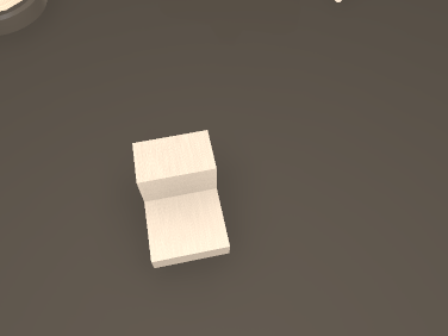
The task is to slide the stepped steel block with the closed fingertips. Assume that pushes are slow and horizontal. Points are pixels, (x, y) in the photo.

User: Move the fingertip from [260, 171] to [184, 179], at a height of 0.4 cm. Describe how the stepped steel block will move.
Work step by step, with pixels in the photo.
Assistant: In the photo, it goes mostly left.
The center of mass is at [179, 188]. Projected to the push's height, it's at [181, 196].
The push's line passes above the center of mass.
Pushing left, above the center of mass, turns it counterclockwise.
Answer: It slides, and turns counterclockwise by about 35° (seen from above).
